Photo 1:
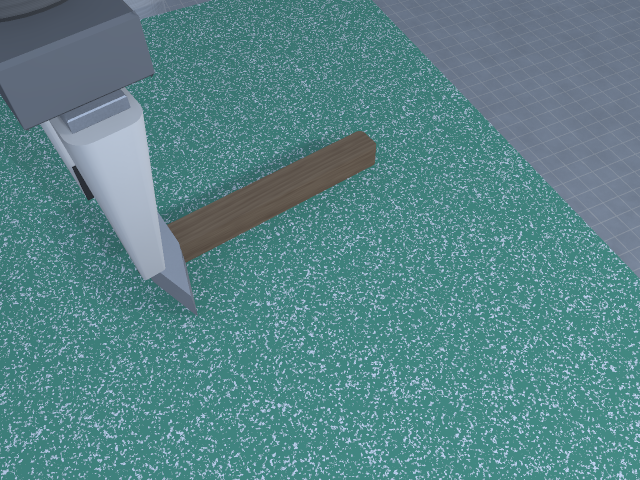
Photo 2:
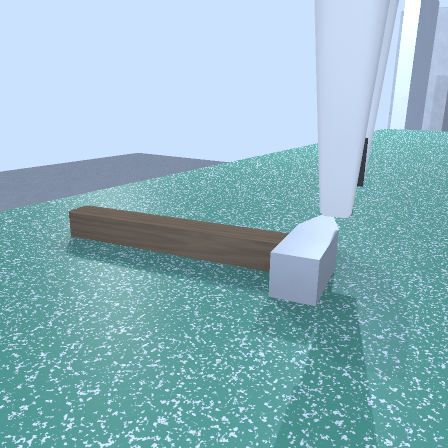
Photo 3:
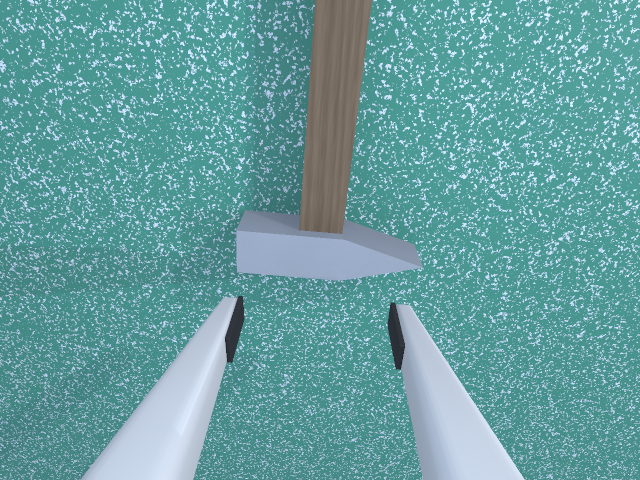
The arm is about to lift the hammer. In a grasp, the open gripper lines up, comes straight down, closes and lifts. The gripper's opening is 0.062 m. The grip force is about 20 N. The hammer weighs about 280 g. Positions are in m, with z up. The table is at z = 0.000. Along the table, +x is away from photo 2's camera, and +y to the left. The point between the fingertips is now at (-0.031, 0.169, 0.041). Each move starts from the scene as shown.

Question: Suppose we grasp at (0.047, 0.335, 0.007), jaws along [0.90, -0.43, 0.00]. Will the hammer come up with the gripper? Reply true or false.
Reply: false

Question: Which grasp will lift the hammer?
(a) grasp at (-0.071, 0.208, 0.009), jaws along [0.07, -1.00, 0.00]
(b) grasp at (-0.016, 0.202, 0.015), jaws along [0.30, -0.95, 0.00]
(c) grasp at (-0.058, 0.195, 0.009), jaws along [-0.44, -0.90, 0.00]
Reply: (c)

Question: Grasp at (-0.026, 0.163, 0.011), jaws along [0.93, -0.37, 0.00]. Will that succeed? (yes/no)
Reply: no
